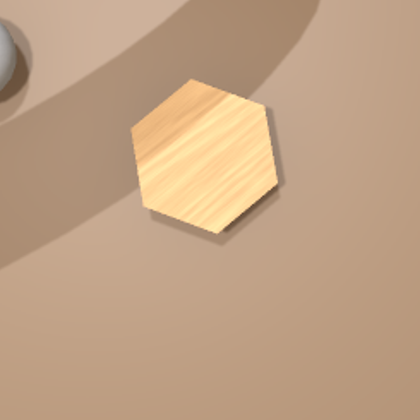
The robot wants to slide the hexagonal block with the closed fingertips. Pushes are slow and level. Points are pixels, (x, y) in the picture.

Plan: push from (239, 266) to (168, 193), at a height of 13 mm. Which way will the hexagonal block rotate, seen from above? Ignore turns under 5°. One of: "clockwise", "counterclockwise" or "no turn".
clockwise
